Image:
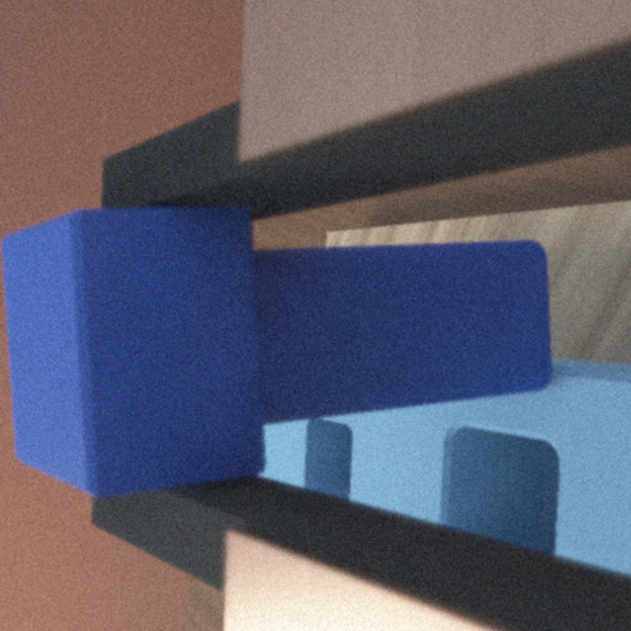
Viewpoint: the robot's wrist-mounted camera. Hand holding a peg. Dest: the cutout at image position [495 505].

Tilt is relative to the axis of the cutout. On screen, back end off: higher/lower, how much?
Lower, 6°
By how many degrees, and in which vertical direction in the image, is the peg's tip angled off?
6° up
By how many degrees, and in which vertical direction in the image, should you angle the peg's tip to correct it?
6° down
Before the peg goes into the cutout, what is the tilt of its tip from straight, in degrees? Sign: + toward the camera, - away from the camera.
+2°
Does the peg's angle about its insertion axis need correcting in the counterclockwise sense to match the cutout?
No.
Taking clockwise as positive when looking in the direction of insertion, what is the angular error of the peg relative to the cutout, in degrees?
-2°
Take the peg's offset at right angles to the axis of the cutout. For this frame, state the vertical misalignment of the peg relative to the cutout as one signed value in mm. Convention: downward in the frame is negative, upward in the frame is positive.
+31.7 mm
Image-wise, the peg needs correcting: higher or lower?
Lower
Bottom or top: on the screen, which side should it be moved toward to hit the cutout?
bottom
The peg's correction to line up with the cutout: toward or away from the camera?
Away
